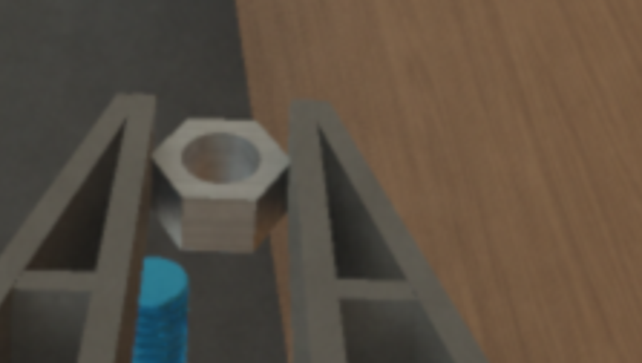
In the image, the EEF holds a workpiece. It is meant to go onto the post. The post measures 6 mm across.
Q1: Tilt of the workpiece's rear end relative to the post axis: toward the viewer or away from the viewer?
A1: toward
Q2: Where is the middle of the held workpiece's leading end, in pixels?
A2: [218, 211]
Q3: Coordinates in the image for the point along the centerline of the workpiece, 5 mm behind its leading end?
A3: [221, 158]
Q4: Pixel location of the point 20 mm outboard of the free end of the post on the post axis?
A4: [160, 53]
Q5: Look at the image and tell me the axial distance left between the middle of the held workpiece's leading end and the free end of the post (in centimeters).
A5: 0.66 cm
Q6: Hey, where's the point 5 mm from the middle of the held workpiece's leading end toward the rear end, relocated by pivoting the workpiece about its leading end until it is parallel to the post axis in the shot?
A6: [220, 155]
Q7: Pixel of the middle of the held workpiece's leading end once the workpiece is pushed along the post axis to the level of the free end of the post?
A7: [215, 284]
